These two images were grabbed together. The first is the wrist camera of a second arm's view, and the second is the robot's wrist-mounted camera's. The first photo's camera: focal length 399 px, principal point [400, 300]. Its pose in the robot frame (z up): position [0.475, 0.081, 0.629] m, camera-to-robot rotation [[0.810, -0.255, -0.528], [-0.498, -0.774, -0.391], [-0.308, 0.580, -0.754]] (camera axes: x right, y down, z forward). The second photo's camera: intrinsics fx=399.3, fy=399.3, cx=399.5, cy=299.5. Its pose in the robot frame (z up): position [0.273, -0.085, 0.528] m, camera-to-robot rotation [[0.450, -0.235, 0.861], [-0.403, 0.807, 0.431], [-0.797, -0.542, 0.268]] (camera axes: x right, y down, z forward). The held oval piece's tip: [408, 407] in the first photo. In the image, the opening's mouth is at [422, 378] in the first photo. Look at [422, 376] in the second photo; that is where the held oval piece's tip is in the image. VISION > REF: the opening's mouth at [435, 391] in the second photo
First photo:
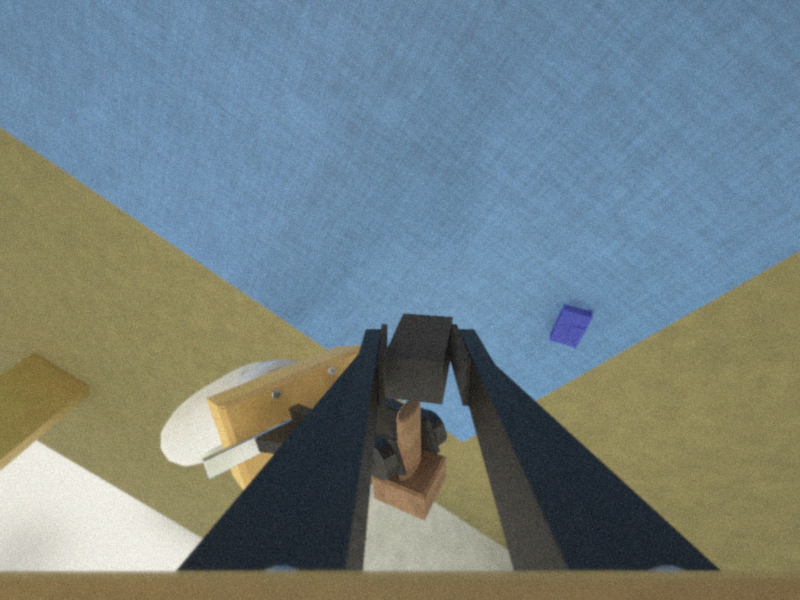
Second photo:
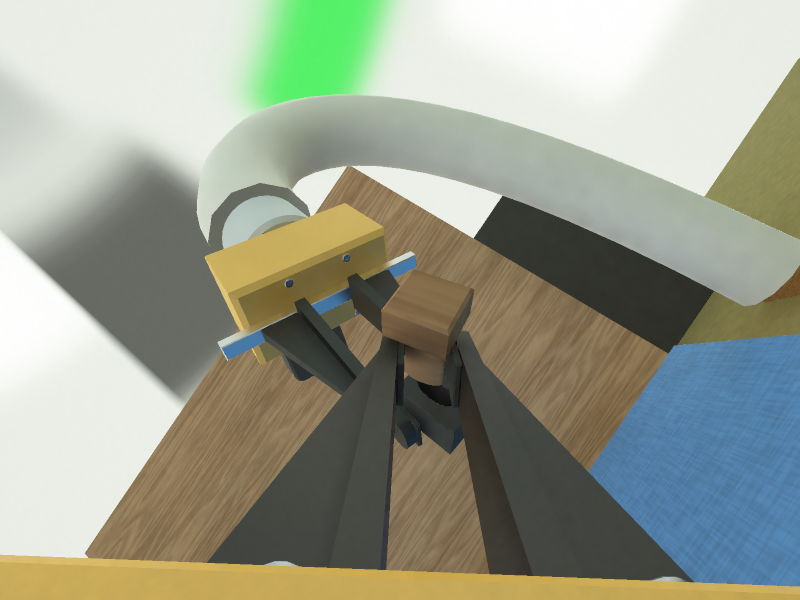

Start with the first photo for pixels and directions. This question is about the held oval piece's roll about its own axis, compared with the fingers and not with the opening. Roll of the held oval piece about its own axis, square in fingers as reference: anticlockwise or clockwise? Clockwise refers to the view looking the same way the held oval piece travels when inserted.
Clockwise

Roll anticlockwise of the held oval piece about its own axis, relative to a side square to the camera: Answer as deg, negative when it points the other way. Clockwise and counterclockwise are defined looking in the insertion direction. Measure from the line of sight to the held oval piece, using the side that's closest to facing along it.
27

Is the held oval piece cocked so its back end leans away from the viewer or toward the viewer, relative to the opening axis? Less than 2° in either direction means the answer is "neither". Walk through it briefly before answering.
Tip at [408, 407]
30 mm back along its center line: [410, 470]
If it were straight, that would be at [410, 470]
The difference has a component of 0.0 px away from the viewer
At about 2.15 px/mm, that's 0.0 / 2.15 = 0.0 mm
Its back end leans asin(0.0 / 30) = 0° that way
Final answer: neither

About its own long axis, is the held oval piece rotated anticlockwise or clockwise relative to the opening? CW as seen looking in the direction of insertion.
Anticlockwise

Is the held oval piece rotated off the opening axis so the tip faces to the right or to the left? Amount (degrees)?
0°

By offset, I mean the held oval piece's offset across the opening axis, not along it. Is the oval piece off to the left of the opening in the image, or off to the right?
It's off to the left.

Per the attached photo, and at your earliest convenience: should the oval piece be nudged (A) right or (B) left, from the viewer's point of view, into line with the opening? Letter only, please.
A

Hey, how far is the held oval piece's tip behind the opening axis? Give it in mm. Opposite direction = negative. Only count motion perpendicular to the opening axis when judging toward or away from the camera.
-2.7

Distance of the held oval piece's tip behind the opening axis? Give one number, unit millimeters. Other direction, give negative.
-2.7
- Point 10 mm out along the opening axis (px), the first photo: [422, 401]
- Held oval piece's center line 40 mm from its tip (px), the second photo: [429, 297]
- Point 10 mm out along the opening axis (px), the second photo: [437, 375]
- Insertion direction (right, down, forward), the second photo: [-0.01, 0.72, 0.70]
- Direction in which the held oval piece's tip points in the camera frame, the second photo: [-0.01, 0.72, 0.70]
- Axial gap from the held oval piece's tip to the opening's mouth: 10.4 mm
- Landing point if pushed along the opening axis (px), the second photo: [421, 392]
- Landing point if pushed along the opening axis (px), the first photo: [408, 383]

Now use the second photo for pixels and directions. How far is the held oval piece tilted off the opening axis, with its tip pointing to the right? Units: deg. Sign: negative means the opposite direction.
0

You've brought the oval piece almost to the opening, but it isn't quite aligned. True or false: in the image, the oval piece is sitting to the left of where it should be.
True
